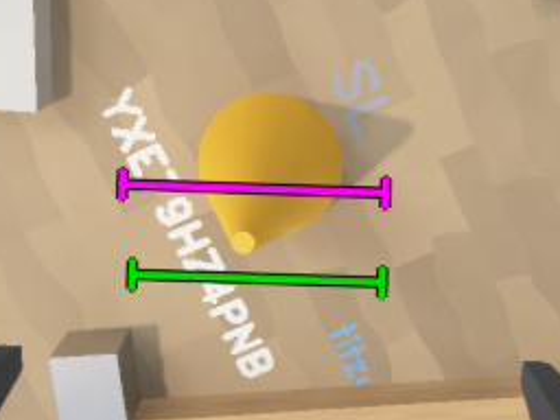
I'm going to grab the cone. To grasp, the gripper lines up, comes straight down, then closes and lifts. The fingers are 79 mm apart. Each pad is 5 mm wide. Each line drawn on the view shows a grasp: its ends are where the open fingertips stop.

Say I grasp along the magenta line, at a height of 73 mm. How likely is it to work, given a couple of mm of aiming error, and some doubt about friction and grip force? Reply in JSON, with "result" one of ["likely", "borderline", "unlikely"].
{"result": "unlikely"}
